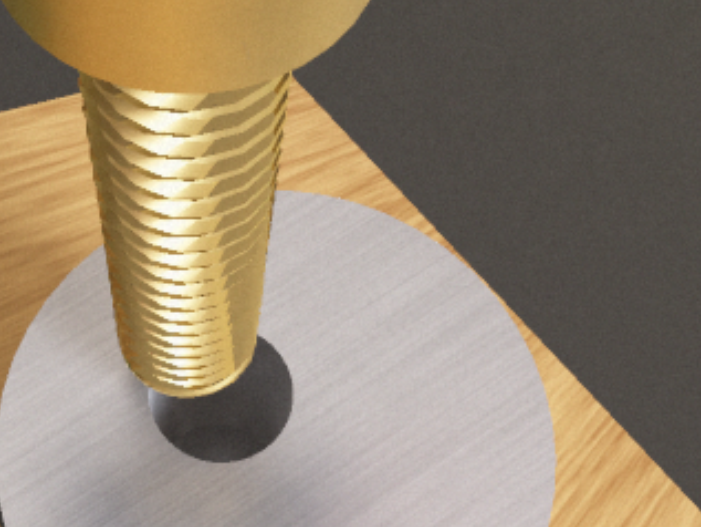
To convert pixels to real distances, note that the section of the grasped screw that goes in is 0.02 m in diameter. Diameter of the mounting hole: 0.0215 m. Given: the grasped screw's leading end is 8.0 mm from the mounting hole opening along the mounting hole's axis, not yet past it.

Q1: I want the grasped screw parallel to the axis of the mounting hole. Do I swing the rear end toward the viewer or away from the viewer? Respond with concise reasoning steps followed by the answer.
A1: If it were straight, the grasped screw would be seen about 22° from end-on
It's seen about 26° from end-on
Its rear end leans 26 - 22 = 4° away from the viewer, so its tip points toward the viewer
Answer: toward
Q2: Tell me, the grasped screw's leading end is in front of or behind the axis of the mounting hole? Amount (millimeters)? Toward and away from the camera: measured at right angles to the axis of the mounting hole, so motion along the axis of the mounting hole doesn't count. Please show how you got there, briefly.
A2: Tip at (186, 336), mounting hole at (221, 392)
Gap along the axis ≈ 8.0 mm
Pushed straight in, it lands at (187, 356)
Its miss has a component of 35.7 px away from the viewer
Scale that way ≈ 6.35 px/mm
Offset = 35.7 / 6.35 = 5.6 mm
Answer: 5.6 mm behind
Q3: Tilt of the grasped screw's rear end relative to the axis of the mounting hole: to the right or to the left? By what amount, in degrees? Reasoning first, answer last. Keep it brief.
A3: Tip at (186, 336)
50 mm back along its center line: (185, 103)
If it were straight, that would be at (179, 134)
The difference has a component of 5.9 px to the right
At about 10.47 px/mm, that's 5.9 / 10.47 = 0.6 mm
Its rear end leans asin(0.6 / 50) = 1° that way, so its tip points to the left
Answer: 1° right
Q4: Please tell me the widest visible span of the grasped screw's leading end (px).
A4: 127
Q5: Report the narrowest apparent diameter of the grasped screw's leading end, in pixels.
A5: 115
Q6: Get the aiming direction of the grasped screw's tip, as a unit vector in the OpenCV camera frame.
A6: [-0.01, 0.31, 0.95]
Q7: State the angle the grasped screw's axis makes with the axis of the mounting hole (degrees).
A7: 4
